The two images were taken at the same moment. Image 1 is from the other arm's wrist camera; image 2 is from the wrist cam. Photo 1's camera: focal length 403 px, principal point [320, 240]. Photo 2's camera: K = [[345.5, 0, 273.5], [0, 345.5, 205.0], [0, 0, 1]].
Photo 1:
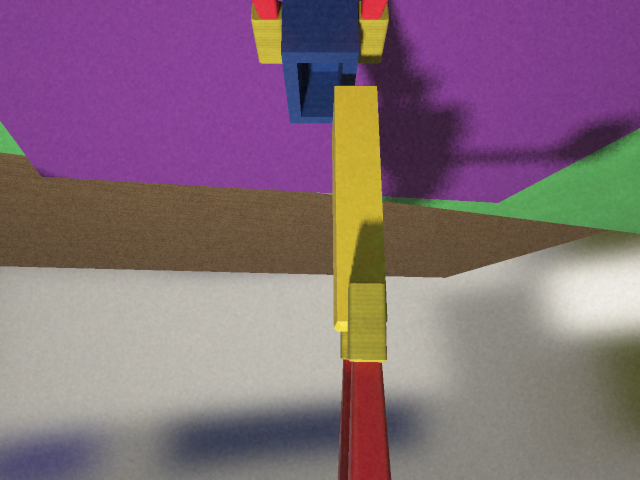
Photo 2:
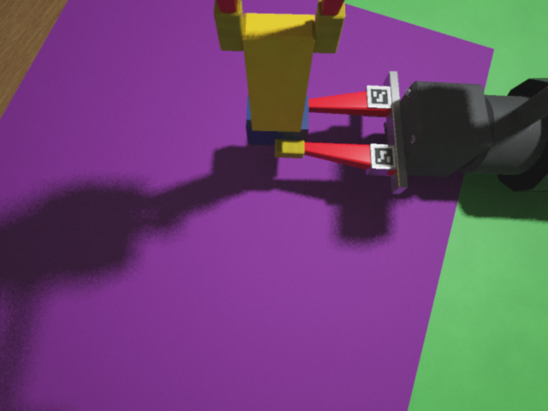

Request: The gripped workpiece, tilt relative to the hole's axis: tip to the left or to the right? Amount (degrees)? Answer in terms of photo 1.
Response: 0 deg
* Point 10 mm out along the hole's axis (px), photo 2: [277, 102]
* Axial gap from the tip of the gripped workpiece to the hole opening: 7 mm
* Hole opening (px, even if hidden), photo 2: [277, 111]
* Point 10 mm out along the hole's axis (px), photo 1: [320, 117]
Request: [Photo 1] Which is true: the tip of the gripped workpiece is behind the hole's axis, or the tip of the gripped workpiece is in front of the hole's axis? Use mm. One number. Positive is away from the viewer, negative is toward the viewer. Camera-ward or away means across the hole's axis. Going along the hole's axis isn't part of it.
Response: +1
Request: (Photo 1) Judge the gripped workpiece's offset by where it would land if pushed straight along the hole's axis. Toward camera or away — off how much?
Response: 1 mm away from the camera.
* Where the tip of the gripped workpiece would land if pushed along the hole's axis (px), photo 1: [351, 93]
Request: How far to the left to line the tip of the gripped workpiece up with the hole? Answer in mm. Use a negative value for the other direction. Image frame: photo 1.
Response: +11
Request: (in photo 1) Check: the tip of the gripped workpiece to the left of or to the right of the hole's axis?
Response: Right
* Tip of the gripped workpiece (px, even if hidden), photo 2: [276, 122]
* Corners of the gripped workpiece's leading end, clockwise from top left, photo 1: [338, 85], [372, 85], [363, 129], [335, 129]
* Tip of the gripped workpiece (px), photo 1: [352, 109]
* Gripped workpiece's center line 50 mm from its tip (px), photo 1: [355, 246]
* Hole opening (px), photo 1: [320, 92]
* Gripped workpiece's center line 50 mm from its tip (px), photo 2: [278, 67]
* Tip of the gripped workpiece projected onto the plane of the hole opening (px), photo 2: [276, 127]
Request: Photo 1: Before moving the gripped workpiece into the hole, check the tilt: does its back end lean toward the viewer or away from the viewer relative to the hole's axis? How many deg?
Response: 0 deg
